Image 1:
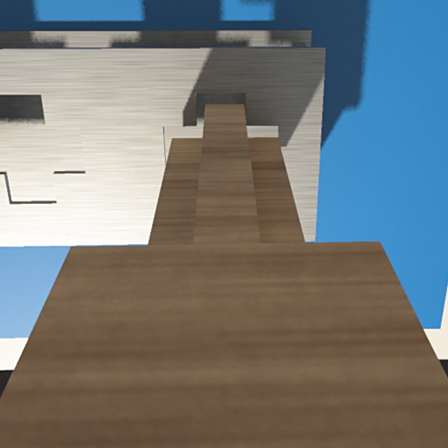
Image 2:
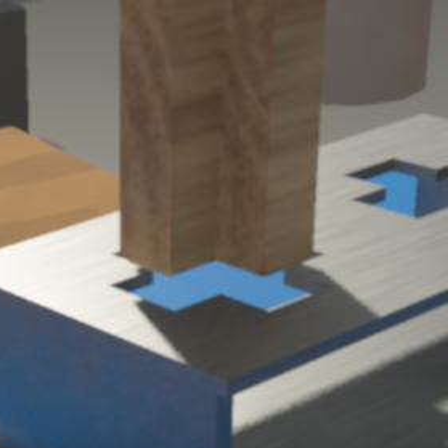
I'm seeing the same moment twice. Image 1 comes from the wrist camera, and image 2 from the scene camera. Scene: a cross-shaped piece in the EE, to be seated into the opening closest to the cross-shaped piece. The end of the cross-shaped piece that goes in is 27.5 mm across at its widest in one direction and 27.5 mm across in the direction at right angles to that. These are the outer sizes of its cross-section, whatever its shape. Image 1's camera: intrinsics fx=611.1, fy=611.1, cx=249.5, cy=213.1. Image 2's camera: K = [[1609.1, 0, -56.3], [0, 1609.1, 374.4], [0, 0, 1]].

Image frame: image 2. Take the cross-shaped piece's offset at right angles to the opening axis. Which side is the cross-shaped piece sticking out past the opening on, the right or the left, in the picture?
left
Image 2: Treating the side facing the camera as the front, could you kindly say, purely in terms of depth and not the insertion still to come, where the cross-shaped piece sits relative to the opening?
In front of it
